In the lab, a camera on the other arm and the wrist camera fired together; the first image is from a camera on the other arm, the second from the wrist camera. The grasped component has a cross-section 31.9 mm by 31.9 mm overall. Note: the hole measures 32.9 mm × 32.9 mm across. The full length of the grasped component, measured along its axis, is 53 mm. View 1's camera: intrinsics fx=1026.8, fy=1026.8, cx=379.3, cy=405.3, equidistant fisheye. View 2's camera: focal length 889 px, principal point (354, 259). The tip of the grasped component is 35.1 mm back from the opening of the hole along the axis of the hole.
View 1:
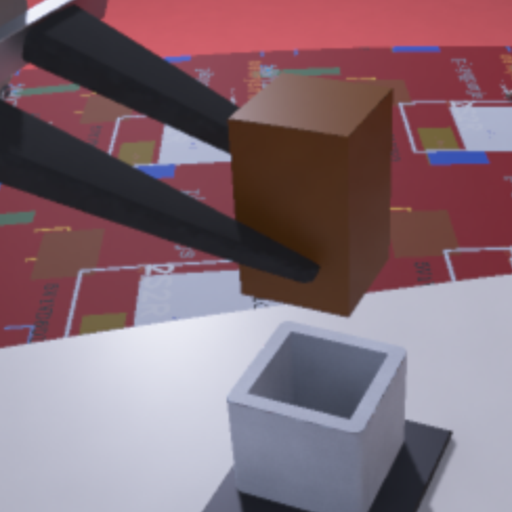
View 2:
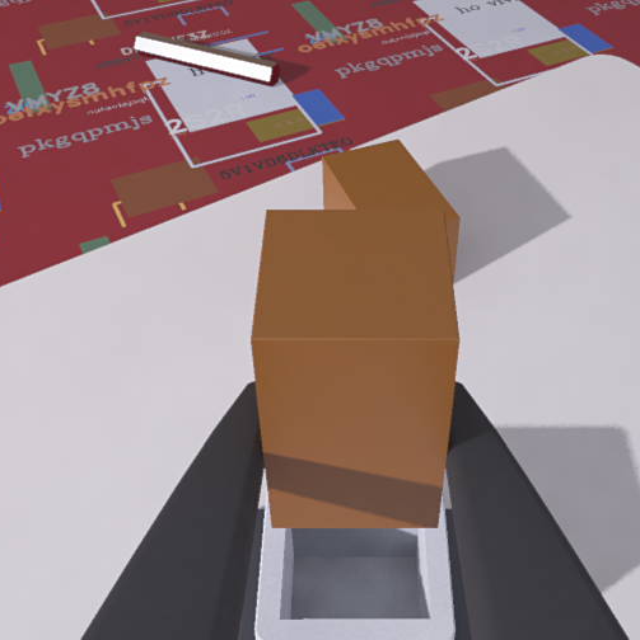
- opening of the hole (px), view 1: (319, 373)
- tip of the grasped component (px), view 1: (316, 275)
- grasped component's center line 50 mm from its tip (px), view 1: (312, 113)
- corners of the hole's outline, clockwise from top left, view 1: (291, 331), (388, 353), (350, 419), (246, 393)
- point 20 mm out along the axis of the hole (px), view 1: (317, 319)
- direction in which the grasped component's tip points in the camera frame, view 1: [-0.01, 0.76, 0.65]
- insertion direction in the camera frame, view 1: [-0.02, 0.76, 0.65]
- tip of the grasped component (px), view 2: (354, 459)
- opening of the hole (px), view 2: (355, 550)
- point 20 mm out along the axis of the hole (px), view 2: (355, 501)
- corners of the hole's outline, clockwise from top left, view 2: (288, 489), (422, 489), (430, 619), (279, 619)
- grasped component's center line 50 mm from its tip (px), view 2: (355, 282)
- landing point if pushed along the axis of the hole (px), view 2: (355, 550)
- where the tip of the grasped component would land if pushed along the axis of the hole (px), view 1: (319, 373)
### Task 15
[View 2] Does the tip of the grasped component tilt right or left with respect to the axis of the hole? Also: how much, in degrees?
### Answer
0 degrees
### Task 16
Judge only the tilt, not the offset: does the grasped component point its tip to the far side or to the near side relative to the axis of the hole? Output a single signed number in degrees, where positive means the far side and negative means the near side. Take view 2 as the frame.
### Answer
0
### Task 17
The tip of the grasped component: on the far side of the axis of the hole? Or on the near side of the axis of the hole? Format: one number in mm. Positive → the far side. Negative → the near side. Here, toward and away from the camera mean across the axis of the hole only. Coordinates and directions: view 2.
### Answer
0.1
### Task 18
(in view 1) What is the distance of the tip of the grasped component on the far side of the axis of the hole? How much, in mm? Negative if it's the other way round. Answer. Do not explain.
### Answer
0.0
